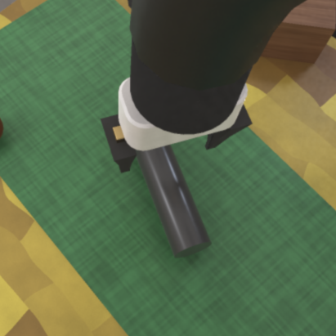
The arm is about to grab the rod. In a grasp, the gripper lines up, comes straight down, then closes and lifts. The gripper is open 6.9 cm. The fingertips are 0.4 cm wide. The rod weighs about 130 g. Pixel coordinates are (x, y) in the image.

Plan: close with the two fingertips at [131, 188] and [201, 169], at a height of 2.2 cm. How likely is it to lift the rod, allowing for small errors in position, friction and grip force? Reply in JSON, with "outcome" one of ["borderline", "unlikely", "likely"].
{"outcome": "likely"}
